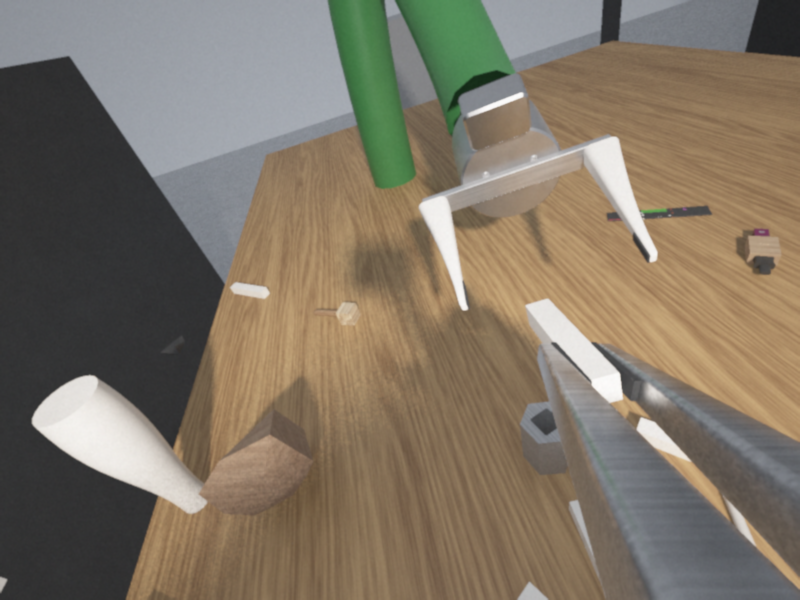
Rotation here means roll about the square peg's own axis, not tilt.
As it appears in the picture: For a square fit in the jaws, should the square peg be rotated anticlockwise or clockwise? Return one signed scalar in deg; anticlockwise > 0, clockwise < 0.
-18
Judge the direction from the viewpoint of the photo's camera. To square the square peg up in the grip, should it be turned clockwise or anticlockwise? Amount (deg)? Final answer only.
Clockwise, 18 deg
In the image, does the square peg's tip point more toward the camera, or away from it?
Away
